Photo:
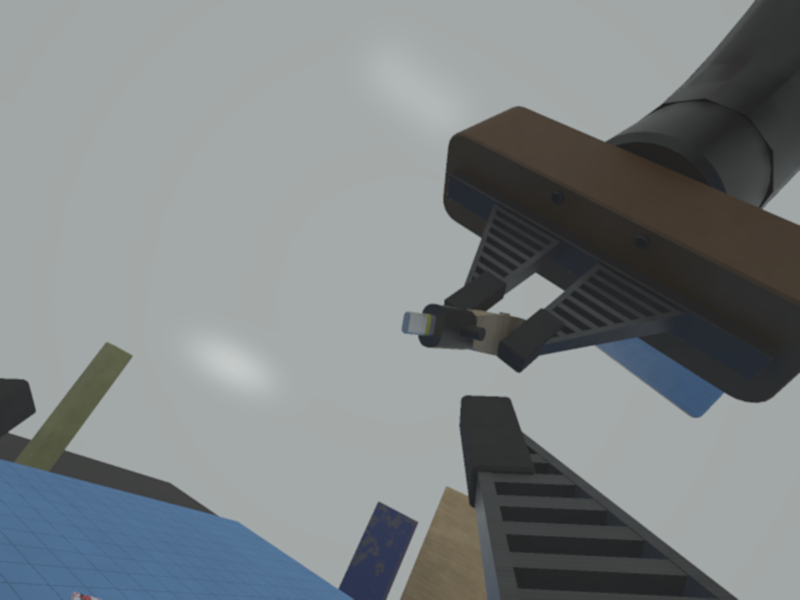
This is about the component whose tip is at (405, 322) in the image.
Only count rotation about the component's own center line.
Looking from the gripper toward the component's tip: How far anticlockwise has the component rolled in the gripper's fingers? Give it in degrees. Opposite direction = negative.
-25
